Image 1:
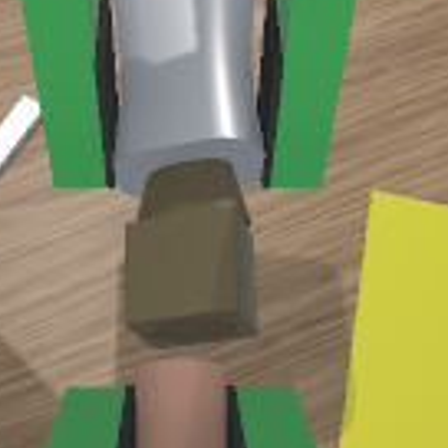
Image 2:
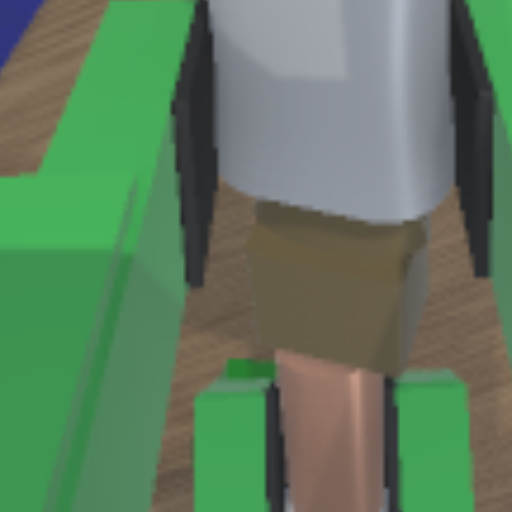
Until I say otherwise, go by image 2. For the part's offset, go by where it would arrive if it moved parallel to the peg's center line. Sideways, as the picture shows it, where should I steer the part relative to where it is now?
Further left

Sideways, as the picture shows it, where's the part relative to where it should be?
Too far right

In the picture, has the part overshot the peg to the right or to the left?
It has overshot to the right.

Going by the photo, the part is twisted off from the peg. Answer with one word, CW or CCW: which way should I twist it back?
CCW

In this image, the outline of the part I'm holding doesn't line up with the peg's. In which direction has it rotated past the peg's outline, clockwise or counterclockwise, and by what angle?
Clockwise, 19°.

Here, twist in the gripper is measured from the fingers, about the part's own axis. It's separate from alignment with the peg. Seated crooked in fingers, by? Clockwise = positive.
+19°

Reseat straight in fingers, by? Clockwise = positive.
-19°

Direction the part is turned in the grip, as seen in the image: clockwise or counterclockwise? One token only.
clockwise
